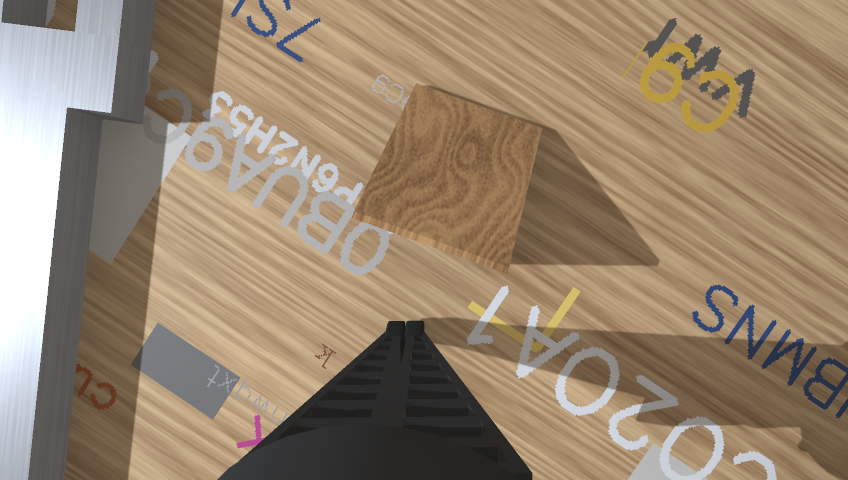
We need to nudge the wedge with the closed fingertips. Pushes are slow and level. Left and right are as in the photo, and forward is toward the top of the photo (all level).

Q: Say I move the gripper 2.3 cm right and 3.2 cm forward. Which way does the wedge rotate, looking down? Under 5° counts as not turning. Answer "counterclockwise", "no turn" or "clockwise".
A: counterclockwise

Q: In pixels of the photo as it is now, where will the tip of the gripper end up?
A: [471, 240]

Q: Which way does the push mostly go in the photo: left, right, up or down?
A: up

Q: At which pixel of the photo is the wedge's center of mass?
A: [448, 191]
